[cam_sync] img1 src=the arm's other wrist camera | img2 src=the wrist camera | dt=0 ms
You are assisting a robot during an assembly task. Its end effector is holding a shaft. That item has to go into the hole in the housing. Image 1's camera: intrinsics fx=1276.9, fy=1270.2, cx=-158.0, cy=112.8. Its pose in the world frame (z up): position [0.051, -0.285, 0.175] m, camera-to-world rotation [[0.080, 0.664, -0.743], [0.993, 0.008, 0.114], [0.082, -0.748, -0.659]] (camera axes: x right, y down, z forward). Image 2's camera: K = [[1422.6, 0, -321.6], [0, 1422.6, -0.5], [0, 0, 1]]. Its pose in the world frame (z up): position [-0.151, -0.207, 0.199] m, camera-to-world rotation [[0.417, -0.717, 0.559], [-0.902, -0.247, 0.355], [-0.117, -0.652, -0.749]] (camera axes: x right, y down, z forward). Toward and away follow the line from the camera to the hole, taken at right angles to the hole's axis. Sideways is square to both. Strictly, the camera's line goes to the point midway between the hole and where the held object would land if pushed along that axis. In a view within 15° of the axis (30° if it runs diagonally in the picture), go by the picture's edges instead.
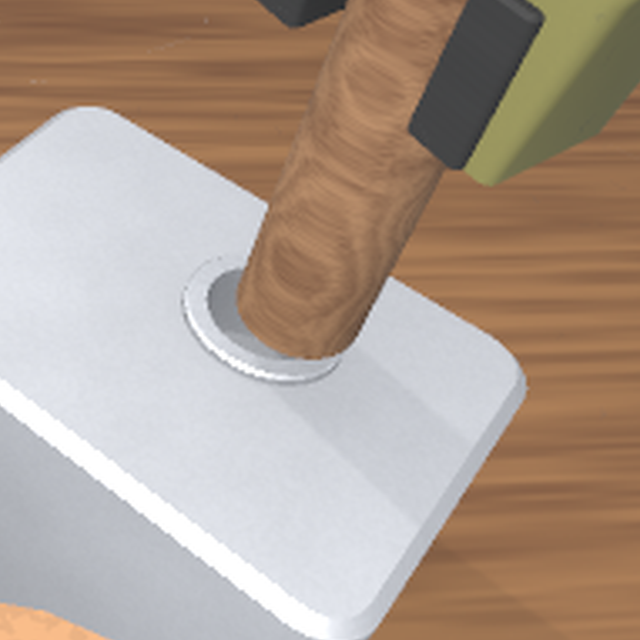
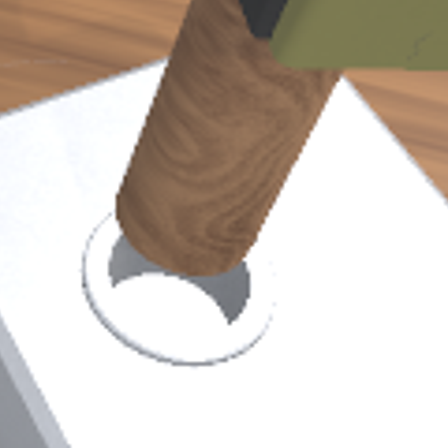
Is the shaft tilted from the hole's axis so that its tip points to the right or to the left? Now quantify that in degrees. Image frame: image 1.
right, 1°

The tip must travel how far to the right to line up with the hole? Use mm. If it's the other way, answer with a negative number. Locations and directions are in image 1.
-3.3

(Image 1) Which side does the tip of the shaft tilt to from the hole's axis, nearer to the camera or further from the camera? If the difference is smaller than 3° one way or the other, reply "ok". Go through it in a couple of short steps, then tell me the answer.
If it were straight, the shaft would be seen about 46° from end-on
It's seen about 39° from end-on
Its tail end leans 46 - 39 = 7° nearer to the camera, so its tip points further from the camera
So: further

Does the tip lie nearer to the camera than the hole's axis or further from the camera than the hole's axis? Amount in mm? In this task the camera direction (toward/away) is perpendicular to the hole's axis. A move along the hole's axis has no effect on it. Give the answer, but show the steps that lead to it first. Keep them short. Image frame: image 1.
Image 1: tip at [293, 316], hole at [266, 312]
Image 2: tip at [179, 228], hole at [179, 274]
Let g be the gap along the axis, d the offset away from image 1's camera, and s the offset to the right in image 1
s ≈ 3.3 mm
In image 1 it looks 1.0 mm out along the axis: 0.71 g + 0.7 d - 0.01 s = 1.0
In image 2 it looks 5.2 mm out along the axis: 0.53 g - 0.69 d + 0.5 s = 5.2
Solving: g = 3.7 mm, d = -2.3 mm
So: nearer, 2.3 mm
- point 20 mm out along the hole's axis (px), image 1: [314, 210]
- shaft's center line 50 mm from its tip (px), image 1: [418, 41]
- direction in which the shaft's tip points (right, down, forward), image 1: [0.00, 0.69, 0.73]
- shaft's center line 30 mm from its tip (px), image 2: [254, 62]
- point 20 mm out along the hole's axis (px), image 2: [206, 180]
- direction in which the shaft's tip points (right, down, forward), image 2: [0.00, 0.69, 0.73]
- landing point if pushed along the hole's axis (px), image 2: [174, 244]
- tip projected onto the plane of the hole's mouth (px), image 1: [284, 334]

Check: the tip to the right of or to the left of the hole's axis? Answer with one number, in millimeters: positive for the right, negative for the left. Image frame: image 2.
-1.3

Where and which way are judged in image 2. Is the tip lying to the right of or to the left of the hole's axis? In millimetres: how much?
left, 1.3 mm

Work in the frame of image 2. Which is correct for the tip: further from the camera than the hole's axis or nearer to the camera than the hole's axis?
further

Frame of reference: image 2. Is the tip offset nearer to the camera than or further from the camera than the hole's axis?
further
